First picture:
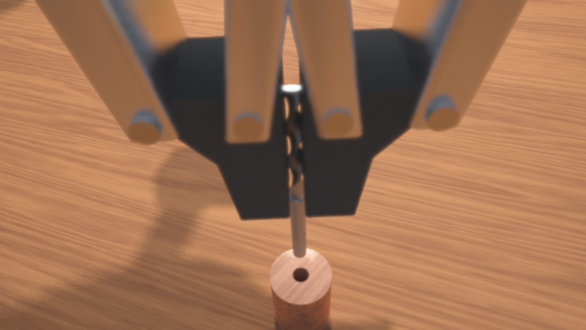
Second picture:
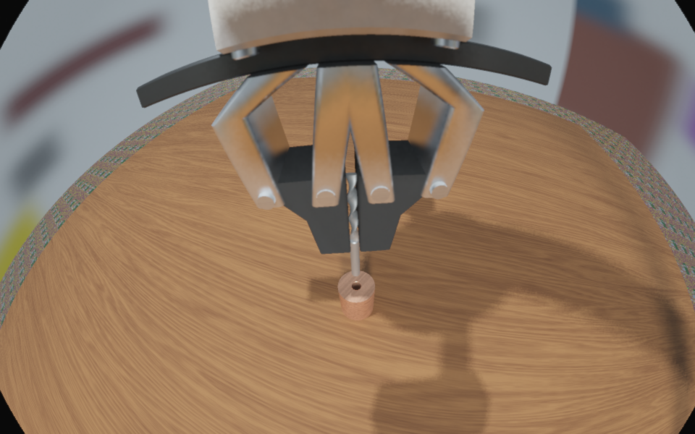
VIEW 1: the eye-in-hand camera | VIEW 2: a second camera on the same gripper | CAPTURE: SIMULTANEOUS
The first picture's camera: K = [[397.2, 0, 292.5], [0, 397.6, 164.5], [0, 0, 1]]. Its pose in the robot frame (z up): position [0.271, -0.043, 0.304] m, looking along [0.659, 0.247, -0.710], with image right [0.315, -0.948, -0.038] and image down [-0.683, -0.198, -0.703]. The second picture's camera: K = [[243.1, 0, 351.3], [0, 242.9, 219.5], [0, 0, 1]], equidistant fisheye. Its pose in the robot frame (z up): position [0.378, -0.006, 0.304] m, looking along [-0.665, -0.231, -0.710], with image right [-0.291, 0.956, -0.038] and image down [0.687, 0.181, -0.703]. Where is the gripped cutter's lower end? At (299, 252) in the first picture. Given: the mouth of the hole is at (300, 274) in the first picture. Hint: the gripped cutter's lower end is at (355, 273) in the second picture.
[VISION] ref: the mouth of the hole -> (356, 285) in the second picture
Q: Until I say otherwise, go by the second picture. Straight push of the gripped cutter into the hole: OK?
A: Yes. It's lined up and straight, so guide it straight in.

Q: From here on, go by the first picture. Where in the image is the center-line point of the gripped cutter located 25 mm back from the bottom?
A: (296, 190)

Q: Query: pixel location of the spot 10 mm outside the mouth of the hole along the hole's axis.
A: (299, 255)

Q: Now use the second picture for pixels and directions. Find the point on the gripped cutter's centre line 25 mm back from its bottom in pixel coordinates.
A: (354, 236)

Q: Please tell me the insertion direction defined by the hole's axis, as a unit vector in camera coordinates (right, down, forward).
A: [0.04, 0.70, 0.71]

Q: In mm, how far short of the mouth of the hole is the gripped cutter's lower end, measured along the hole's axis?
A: 11.3 mm

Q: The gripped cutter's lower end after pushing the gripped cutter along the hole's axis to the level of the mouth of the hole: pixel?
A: (356, 285)

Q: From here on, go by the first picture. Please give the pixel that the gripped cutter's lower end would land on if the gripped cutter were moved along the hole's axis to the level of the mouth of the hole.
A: (300, 274)
